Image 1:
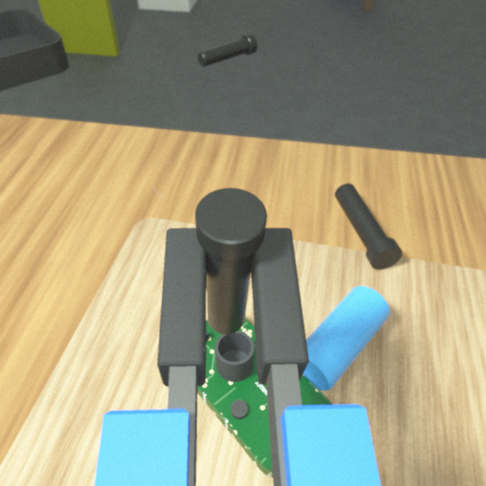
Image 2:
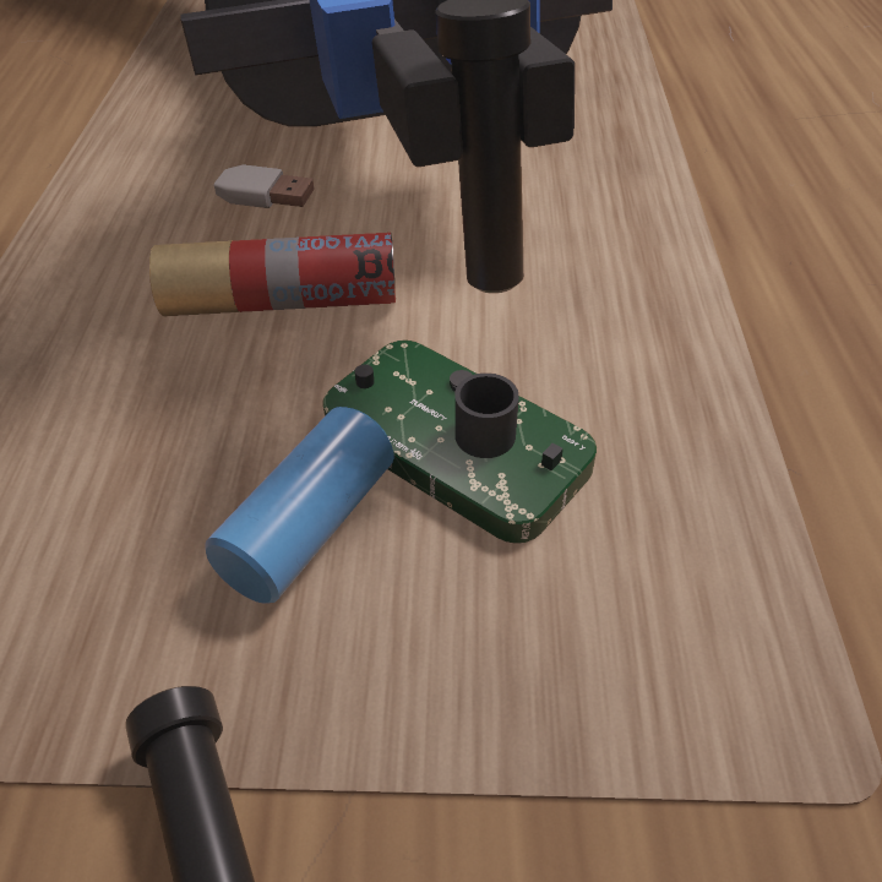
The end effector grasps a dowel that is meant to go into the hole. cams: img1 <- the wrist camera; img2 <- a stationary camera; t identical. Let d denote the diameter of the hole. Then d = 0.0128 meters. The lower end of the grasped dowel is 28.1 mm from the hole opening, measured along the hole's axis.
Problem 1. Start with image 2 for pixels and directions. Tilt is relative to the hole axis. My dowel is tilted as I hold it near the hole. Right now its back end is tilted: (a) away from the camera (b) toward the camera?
a
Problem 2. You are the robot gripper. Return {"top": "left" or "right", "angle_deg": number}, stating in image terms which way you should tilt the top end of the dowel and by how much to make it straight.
{"top": "right", "angle_deg": 5}
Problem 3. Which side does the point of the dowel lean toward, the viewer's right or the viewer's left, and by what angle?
The viewer's right, 5°
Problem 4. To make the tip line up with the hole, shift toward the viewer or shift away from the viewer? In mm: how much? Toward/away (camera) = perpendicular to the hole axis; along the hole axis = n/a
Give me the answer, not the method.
Toward, 6.3 mm
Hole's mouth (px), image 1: (234, 347)
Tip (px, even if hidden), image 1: (226, 318)
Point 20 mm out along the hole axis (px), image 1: (234, 317)
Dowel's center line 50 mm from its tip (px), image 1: (230, 227)
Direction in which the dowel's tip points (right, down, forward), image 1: [-0.04, 0.57, 0.82]
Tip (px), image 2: (495, 282)
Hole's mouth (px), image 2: (486, 394)
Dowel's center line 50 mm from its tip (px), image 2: (483, 35)
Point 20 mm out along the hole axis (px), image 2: (489, 329)
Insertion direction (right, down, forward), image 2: [0.01, 0.68, 0.74]
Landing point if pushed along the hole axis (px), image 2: (491, 376)
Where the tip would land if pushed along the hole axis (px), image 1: (227, 360)
